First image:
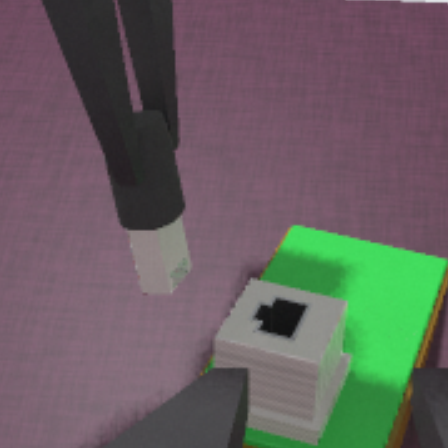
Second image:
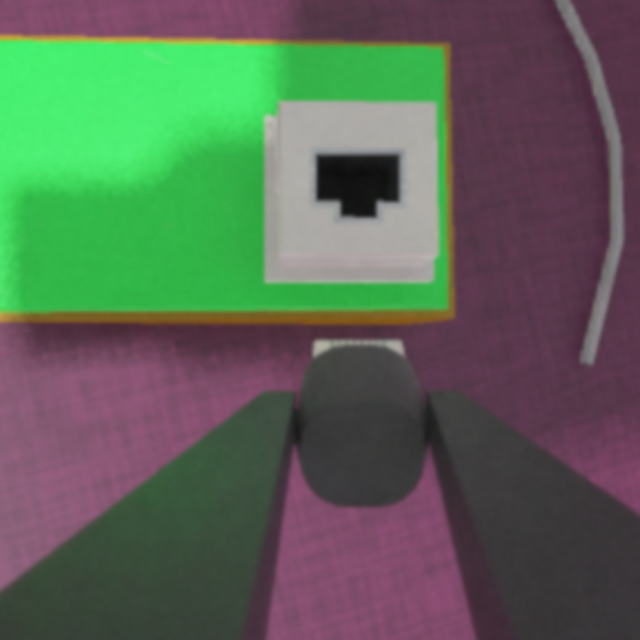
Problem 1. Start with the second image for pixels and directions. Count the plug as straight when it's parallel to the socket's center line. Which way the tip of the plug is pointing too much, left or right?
It points too much to the right.

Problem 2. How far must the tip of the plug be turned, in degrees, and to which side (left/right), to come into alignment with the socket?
4 degrees, left

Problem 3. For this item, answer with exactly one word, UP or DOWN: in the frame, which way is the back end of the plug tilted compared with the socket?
DOWN

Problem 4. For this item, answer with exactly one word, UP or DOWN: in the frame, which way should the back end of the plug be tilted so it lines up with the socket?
UP

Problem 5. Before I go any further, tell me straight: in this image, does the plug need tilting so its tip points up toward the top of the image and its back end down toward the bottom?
No

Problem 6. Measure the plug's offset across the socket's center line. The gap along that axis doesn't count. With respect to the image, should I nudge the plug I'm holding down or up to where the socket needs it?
up

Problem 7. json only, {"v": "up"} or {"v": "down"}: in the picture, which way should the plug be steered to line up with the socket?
{"v": "up"}

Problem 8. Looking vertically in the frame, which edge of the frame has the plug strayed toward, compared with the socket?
The bottom edge
